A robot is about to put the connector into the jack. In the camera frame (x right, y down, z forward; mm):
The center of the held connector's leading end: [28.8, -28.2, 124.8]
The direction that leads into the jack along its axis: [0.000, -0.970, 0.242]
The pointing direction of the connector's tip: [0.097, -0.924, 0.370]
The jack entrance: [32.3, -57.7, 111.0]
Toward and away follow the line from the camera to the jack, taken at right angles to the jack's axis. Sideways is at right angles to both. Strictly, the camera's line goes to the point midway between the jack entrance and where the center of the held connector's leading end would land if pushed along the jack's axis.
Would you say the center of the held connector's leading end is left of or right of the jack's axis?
Left
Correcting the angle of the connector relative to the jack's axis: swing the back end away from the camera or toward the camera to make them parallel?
Away
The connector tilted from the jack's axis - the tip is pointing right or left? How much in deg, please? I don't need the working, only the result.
Right, 3°
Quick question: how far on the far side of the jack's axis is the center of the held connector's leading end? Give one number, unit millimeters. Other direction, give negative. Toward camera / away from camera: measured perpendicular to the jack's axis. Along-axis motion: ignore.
18.7
